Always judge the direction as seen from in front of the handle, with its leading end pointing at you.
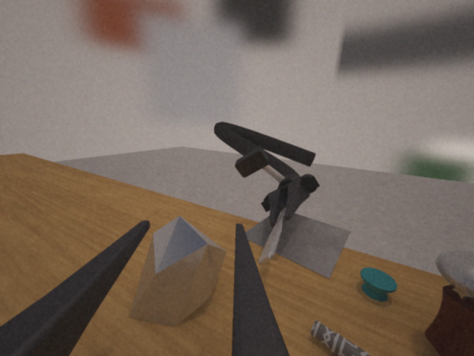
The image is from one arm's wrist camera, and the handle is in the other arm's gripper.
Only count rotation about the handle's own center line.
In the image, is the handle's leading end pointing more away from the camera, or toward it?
toward
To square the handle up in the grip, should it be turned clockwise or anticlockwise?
clockwise
